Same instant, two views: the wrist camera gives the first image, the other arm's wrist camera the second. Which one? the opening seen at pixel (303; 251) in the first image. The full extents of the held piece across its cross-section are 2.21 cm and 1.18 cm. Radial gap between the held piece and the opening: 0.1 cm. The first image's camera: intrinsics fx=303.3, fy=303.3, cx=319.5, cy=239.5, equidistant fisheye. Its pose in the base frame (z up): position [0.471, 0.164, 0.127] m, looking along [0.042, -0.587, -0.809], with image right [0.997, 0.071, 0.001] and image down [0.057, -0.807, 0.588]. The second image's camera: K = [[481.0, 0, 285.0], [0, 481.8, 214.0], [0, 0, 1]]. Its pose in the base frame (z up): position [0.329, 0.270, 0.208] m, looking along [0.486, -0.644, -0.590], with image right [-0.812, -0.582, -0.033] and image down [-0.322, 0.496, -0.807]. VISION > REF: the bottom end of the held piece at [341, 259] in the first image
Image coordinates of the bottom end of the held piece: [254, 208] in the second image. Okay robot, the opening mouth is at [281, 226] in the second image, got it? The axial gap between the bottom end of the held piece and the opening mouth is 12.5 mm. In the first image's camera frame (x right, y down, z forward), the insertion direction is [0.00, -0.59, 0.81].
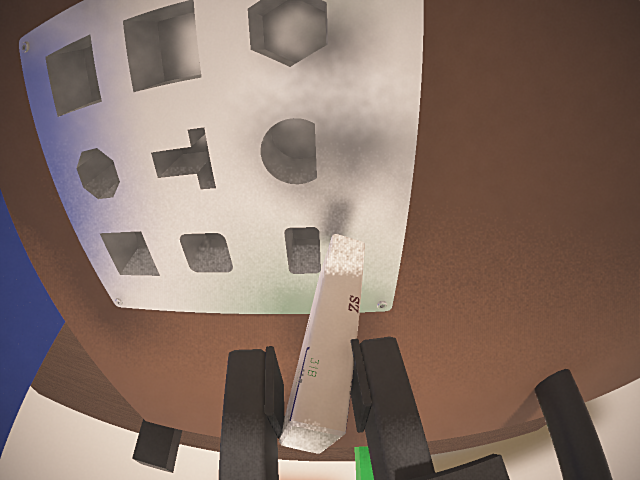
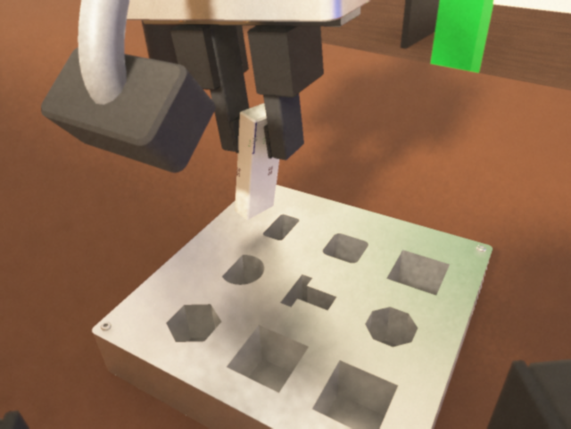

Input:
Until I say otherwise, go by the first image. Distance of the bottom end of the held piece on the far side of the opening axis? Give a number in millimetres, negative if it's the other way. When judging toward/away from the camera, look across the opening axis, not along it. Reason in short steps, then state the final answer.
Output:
The first image: leading end at [341, 259], opening at [303, 251]
The second image: leading end at [254, 208], opening at [281, 226]
Let g be the gap along the axis, d the offset away from the first image's camera, and s the offset to the right in the first image
s ≈ 14.5 mm
In the first image it looks 1.9 mm out along the axis: 0.62 g + 0.78 d - 0.07 s = 1.9
In the second image it looks -15.5 mm across the axis (right is positive): 0.55 d - 0.84 s = -15.5
Solving: g = 12.3 mm, d = -6.0 mm
Final answer: -6.0

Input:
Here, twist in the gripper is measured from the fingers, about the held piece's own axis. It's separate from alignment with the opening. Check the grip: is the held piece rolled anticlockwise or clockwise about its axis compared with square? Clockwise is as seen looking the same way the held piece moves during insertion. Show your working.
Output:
Across its leading end, its midline runs from [327, 255] to [354, 263]
Square in the fingers, that would run from [327, 258] to [355, 260]
So it's rolled about 15° clockwise
Final answer: clockwise

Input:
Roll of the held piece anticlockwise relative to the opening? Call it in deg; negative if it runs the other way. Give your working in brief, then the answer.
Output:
Across its leading end, its midline runs from [327, 255] to [354, 263]
Matched to the opening, that would run from [327, 258] to [355, 260]
So it's rolled about 15° clockwise
Final answer: -15

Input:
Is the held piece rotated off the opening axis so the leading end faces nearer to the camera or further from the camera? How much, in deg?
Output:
0°
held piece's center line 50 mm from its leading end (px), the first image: [318, 385]
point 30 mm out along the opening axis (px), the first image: [299, 307]
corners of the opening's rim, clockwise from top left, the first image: [283, 227], [319, 226], [321, 273], [289, 274]
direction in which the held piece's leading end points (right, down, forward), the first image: [0.16, -0.59, 0.79]
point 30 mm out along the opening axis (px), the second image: [279, 185]
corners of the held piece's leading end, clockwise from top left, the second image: [235, 211], [261, 197], [272, 206], [247, 220]
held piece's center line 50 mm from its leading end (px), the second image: [260, 136]
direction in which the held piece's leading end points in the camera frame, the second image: [-0.11, 0.75, 0.65]
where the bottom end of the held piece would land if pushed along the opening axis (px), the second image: [255, 225]
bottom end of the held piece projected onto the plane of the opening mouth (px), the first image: [339, 239]
